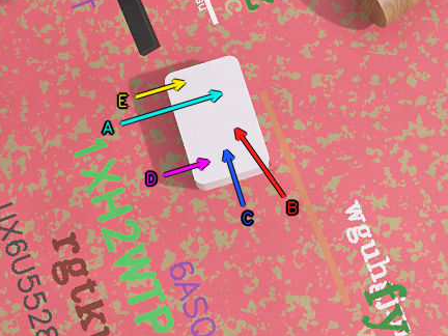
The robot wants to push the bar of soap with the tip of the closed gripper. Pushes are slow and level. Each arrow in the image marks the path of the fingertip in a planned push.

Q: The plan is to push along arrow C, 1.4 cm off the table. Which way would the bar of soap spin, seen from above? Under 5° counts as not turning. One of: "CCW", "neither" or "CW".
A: neither
